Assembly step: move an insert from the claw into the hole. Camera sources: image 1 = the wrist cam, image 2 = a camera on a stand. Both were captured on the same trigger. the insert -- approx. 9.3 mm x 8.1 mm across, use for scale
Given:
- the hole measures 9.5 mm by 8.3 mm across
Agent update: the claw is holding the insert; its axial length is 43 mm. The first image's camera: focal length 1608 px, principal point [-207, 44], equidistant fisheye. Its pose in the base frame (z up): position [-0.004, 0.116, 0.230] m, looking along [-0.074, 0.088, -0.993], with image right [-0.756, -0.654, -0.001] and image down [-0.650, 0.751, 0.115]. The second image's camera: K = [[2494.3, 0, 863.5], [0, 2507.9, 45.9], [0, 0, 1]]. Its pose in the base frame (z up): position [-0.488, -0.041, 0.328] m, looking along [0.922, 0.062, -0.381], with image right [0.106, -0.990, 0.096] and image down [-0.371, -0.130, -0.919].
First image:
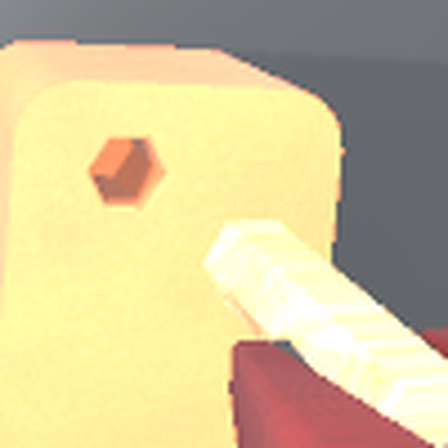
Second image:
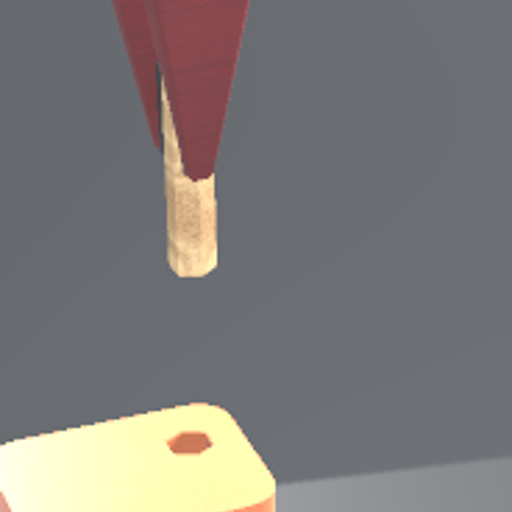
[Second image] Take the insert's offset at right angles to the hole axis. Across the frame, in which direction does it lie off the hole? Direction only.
right

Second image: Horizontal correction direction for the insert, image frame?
left

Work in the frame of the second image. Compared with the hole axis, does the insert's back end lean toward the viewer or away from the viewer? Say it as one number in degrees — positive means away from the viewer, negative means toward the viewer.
-3

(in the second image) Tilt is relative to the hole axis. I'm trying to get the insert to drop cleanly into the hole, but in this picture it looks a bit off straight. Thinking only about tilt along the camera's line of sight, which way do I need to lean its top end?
Away from the camera

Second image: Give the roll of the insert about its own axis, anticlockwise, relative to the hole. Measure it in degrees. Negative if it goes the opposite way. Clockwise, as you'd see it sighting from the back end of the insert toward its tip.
4

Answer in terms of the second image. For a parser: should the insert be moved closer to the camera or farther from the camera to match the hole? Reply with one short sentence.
It should be moved farther from the camera.
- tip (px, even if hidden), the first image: [247, 259]
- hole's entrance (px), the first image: [128, 173]
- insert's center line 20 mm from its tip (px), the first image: [318, 326]
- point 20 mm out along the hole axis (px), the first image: [165, 209]
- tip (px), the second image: [193, 267]
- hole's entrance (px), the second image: [189, 442]
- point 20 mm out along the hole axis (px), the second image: [188, 357]
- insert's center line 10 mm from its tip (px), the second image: [191, 224]
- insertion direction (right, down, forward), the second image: [-0.10, 0.92, 0.38]
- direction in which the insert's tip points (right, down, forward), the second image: [-0.08, 0.90, 0.43]
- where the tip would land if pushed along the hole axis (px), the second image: [194, 449]
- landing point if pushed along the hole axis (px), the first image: [152, 174]

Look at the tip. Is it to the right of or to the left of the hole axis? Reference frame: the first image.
right
